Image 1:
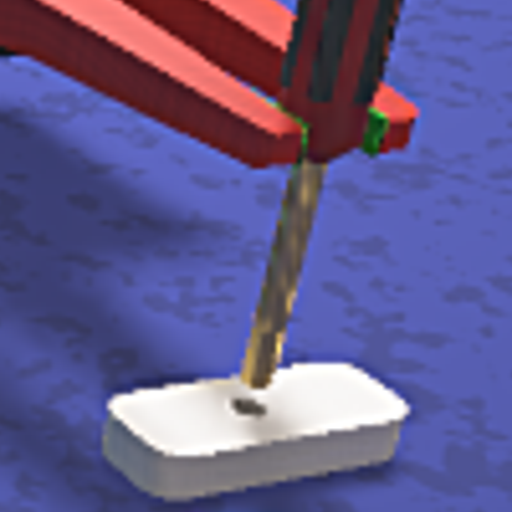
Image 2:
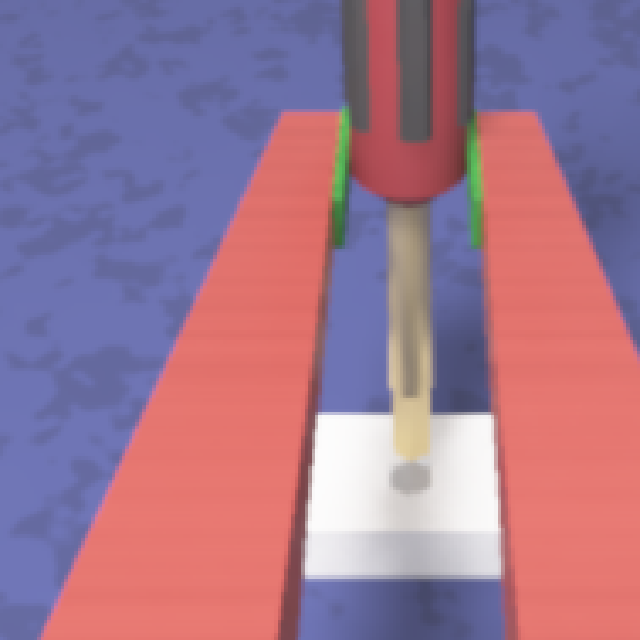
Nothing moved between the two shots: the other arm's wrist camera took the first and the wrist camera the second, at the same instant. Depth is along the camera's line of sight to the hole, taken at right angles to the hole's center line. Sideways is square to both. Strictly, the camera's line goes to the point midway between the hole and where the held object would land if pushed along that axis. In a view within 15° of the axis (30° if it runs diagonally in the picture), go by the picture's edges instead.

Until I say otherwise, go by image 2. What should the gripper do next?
It's lined up and straight, so push it straight in.
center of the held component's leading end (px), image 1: (255, 383)
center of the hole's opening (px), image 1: (248, 406)
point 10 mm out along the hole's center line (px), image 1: (262, 348)
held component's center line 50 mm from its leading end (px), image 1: (334, 65)
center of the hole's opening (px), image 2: (411, 475)
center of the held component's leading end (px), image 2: (411, 447)
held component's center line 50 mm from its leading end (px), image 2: (408, 79)
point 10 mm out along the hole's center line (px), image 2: (411, 412)
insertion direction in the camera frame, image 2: [0.00, 0.87, 0.49]
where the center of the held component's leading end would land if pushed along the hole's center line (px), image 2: (411, 473)
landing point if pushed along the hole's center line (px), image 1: (249, 407)
